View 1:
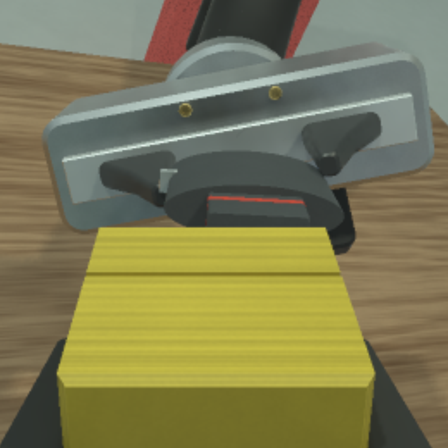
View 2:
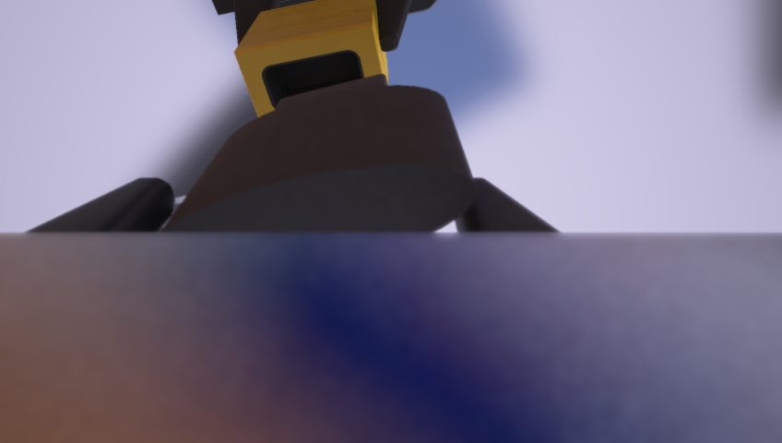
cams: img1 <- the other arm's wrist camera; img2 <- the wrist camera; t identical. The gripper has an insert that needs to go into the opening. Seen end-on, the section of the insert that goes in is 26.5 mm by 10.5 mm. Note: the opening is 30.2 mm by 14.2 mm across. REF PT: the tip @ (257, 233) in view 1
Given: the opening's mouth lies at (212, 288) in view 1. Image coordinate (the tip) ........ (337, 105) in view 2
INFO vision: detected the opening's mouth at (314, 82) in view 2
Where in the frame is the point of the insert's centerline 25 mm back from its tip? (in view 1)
(252, 204)
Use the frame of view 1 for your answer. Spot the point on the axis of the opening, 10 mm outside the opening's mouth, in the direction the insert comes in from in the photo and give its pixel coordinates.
(211, 264)
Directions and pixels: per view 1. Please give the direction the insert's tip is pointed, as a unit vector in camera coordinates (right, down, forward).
[-0.01, 0.27, -0.96]
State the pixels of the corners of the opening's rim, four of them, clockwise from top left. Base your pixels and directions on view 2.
(262, 69), (355, 51), (365, 93), (276, 110)
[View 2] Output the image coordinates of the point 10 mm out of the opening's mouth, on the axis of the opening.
(311, 94)
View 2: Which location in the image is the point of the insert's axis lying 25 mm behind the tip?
(328, 143)
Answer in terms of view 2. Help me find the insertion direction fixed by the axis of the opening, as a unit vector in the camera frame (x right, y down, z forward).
[-0.03, -0.60, 0.80]
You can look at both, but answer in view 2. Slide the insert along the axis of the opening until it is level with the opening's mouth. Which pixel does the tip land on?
(345, 49)
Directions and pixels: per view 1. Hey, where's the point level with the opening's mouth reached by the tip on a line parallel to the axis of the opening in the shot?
(271, 324)
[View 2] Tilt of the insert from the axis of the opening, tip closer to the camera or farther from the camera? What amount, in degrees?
6° farther
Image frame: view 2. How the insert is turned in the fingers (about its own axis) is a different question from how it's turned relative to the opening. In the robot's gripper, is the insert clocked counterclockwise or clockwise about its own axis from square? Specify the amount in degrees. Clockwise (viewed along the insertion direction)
14° counterclockwise
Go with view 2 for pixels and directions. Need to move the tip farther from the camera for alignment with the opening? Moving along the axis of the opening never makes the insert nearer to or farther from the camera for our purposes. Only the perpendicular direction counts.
Yes
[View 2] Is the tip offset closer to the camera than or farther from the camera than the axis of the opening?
Closer
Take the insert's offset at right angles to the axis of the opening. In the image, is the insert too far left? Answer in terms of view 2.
No
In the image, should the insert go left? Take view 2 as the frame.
Yes
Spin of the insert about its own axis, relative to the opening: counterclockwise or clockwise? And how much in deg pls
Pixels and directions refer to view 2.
3° counterclockwise
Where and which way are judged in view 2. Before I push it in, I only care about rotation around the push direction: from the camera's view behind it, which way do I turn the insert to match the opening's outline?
Clockwise
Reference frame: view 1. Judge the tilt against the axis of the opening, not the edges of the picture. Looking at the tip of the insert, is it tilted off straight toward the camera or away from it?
Toward
